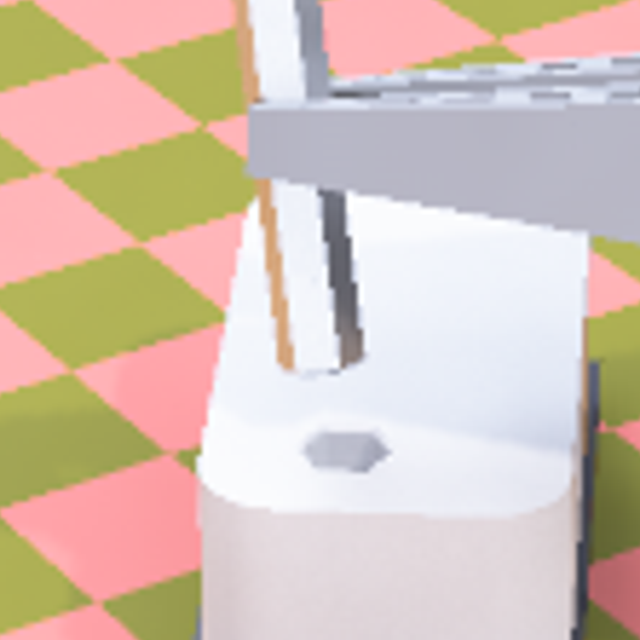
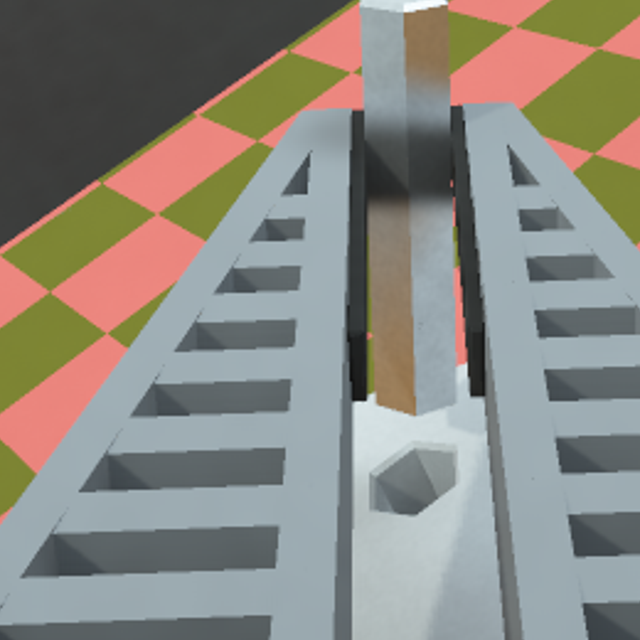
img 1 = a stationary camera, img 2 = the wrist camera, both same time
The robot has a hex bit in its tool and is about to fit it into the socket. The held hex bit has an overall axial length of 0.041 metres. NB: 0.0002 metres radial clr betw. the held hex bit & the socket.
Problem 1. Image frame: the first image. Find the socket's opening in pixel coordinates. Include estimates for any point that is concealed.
[345, 447]

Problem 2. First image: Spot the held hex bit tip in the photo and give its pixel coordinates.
[323, 369]

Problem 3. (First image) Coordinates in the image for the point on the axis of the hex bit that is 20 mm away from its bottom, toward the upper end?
[298, 177]

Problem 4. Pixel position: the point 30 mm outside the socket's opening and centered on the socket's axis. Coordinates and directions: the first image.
[342, 187]

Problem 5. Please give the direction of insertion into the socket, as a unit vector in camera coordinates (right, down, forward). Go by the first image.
[0.02, 0.88, 0.47]

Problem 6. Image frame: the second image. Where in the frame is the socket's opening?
[413, 477]

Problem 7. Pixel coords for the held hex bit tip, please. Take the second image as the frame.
[416, 396]

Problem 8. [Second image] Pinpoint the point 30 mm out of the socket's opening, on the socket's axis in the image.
[292, 236]

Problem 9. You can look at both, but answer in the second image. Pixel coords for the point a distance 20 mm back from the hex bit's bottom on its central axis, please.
[410, 205]

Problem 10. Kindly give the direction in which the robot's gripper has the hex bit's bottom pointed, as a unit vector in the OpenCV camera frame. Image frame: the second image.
[0.03, 0.95, 0.30]

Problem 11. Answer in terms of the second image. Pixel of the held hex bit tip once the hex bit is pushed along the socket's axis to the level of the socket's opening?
[443, 450]

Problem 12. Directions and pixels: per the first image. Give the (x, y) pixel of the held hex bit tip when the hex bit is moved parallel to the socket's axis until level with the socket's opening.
[323, 431]

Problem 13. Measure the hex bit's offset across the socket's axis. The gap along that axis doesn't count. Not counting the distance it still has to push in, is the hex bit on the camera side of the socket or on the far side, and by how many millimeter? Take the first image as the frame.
On the far side, 3.4 mm.

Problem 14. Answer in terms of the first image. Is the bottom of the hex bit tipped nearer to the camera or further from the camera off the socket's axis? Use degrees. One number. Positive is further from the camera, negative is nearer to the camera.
-20

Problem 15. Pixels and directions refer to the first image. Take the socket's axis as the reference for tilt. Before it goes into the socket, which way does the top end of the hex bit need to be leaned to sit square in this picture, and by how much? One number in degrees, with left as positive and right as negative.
-7°

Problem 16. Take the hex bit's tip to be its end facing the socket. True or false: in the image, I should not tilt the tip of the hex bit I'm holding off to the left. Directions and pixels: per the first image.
False

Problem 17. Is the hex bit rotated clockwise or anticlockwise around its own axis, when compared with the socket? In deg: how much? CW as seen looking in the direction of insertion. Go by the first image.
0 deg
